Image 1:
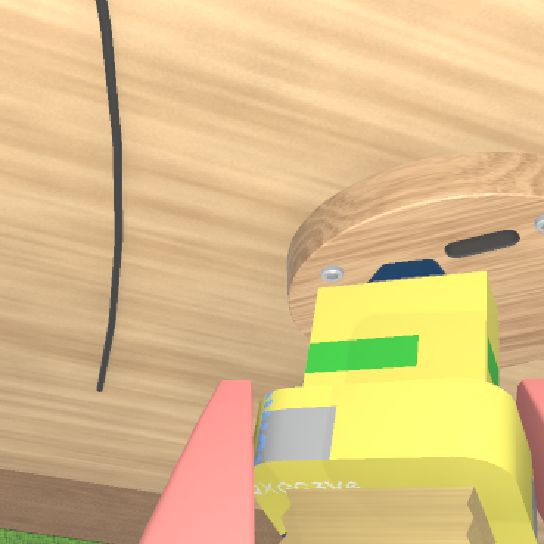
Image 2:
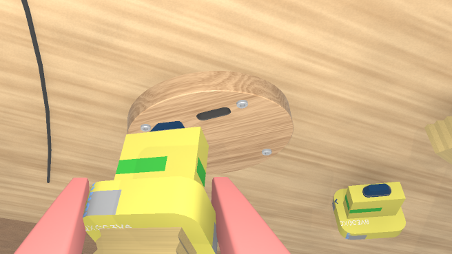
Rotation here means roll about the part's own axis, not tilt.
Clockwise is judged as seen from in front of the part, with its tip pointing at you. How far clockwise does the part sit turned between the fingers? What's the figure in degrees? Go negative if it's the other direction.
+20
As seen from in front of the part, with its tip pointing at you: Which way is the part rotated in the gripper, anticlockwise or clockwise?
clockwise
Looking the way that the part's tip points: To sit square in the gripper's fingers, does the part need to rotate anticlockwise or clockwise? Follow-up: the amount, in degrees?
20 degrees clockwise
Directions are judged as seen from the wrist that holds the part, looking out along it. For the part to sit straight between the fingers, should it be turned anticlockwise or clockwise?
clockwise
